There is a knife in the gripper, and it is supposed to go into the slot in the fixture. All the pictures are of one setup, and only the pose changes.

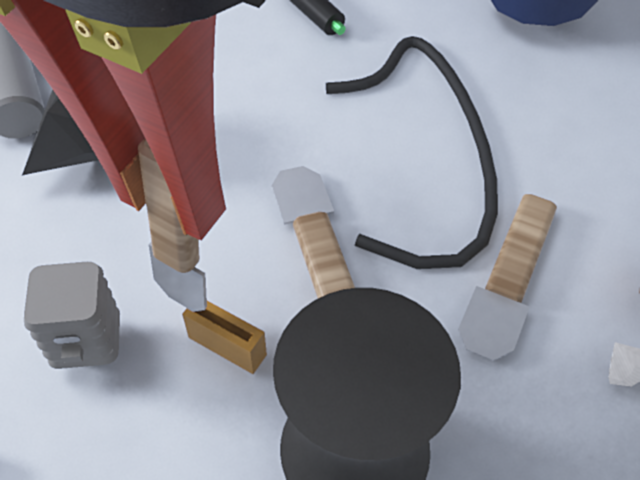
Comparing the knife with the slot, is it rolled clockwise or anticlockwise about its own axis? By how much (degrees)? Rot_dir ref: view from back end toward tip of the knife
Clockwise, 1°
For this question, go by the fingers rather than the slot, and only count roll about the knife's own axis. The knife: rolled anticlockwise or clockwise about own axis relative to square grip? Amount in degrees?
Clockwise, 1°
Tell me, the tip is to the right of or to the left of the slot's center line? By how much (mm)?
Left, 14.5 mm
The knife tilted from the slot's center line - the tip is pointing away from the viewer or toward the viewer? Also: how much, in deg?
0°
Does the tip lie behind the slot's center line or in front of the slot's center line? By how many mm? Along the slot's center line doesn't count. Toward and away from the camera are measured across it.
Behind, 7.4 mm
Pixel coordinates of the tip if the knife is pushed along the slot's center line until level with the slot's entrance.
(184, 315)
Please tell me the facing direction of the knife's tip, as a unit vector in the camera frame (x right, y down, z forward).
[-0.09, 0.59, 0.80]

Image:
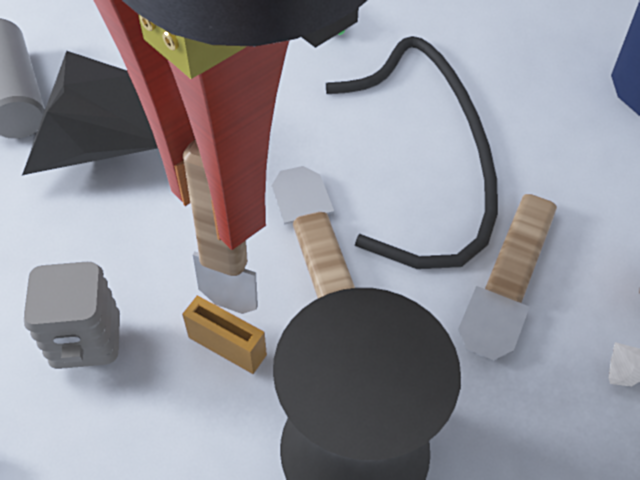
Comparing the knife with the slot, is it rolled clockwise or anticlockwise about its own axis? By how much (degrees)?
Anticlockwise, 10°
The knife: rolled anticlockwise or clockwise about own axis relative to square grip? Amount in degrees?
Anticlockwise, 26°
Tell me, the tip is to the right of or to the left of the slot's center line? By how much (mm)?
Right, 3.4 mm
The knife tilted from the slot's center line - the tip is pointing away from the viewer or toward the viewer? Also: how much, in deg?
Toward, 1°
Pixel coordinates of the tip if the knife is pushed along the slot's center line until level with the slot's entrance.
(231, 321)
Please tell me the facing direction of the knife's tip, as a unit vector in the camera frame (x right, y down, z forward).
[-0.04, 0.59, 0.80]

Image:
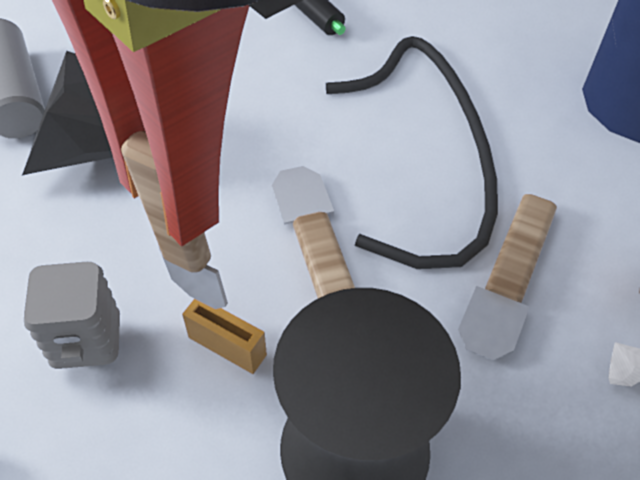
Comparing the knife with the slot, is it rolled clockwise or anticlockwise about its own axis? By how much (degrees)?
Anticlockwise, 1°
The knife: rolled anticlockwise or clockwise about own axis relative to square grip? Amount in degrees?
Anticlockwise, 18°
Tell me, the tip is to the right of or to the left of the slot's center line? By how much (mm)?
Left, 6.0 mm
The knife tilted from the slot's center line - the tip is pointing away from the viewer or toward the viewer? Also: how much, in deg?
0°
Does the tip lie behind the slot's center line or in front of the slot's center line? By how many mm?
In front, 1.7 mm
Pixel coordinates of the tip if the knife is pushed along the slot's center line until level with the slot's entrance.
(209, 329)
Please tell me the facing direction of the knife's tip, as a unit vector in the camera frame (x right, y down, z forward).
[0.04, 0.55, 0.83]

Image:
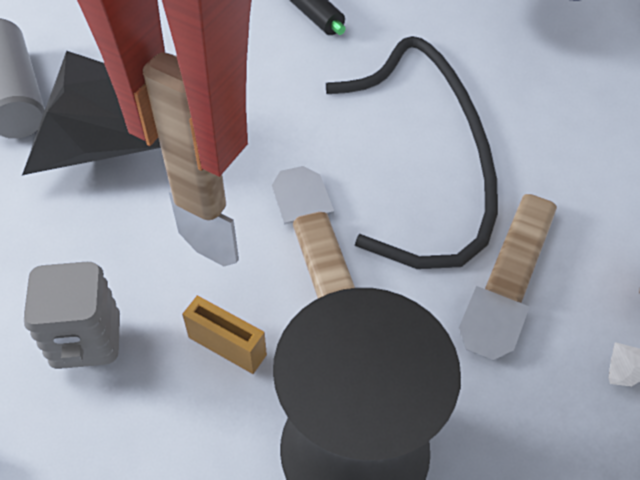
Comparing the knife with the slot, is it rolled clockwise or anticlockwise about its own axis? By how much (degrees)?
0°
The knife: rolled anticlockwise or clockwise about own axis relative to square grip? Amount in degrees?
0°
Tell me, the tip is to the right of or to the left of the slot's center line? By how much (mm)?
0.0 mm
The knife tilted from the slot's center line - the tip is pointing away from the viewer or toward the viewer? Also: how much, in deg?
0°
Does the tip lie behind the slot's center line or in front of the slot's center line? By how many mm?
0.0 mm
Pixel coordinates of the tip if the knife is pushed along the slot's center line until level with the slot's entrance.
(222, 322)
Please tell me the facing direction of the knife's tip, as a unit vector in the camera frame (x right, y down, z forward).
[-0.01, 0.57, 0.82]

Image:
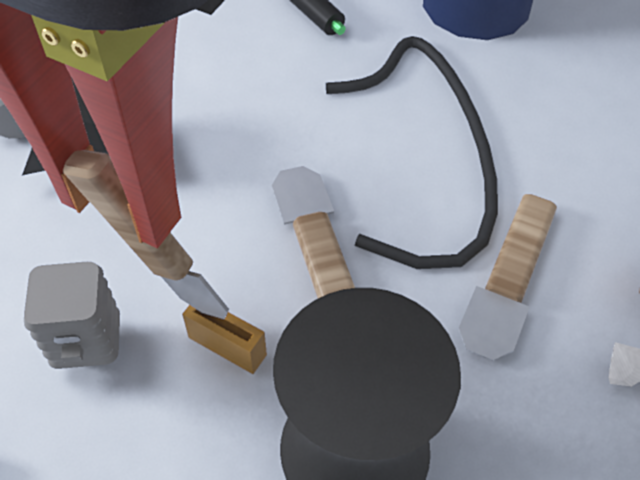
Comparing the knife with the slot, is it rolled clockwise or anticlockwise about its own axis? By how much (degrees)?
Anticlockwise, 3°
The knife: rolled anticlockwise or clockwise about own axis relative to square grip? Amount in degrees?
Anticlockwise, 1°
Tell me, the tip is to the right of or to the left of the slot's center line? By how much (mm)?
Left, 3.0 mm
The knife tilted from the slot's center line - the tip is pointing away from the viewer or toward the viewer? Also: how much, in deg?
Toward, 11°
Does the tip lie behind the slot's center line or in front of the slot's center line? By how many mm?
In front, 0.9 mm
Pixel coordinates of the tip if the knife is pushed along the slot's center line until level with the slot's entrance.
(215, 326)
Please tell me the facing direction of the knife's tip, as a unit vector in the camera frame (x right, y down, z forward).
[0.35, 0.60, 0.72]

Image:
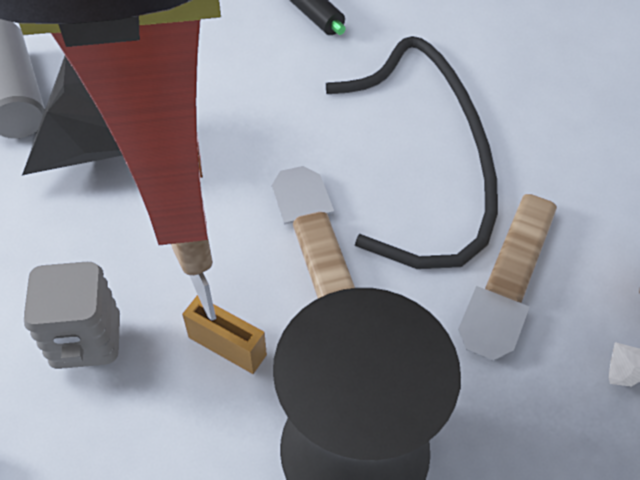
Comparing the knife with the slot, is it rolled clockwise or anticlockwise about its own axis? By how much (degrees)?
Clockwise, 33°
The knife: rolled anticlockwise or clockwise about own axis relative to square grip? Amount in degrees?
Anticlockwise, 18°
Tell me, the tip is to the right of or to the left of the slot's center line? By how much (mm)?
Left, 6.0 mm
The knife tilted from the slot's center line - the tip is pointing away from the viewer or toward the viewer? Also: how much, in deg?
0°
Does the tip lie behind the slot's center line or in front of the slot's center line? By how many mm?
In front, 6.3 mm
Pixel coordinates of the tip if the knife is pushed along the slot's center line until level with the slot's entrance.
(211, 339)
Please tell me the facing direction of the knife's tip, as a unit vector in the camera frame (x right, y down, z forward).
[-0.01, 0.57, 0.82]

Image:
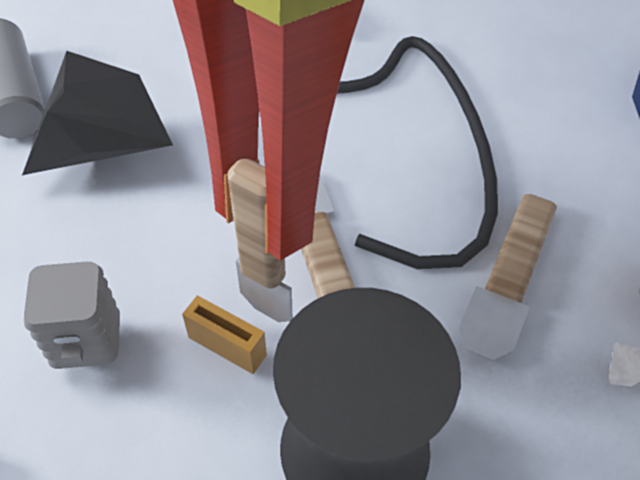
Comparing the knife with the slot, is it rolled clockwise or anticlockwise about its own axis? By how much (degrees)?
Clockwise, 2°
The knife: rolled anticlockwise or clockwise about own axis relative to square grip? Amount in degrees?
Anticlockwise, 14°
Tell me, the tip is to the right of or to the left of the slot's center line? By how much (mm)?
Right, 18.2 mm
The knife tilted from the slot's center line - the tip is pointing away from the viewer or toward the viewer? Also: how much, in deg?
0°
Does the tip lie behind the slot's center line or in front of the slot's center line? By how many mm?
Behind, 0.5 mm
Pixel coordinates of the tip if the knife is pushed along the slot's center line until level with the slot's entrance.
(266, 315)
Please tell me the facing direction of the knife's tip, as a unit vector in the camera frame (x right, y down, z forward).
[-0.01, 0.57, 0.82]

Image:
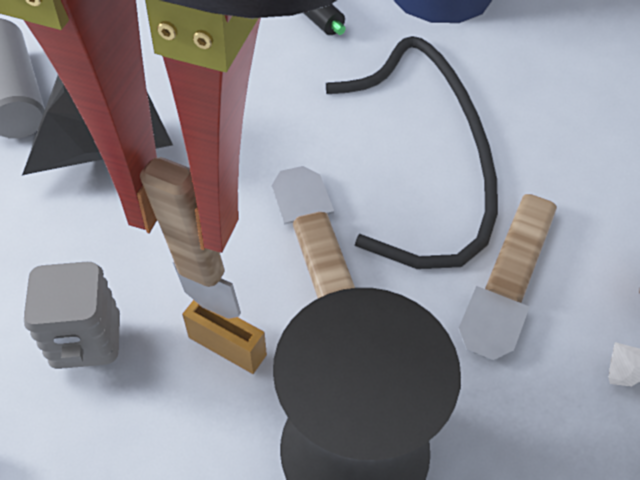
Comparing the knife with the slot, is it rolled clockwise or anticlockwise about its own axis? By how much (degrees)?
Anticlockwise, 4°
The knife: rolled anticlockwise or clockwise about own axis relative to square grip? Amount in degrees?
Clockwise, 8°
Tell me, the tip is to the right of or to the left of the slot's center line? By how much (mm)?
Left, 1.9 mm
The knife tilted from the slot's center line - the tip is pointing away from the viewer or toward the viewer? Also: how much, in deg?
Away, 1°
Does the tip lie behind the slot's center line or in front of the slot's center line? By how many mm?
In front, 0.4 mm
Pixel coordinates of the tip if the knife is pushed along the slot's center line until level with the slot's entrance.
(218, 324)
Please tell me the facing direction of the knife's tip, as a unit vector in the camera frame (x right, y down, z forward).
[0.05, 0.54, 0.84]
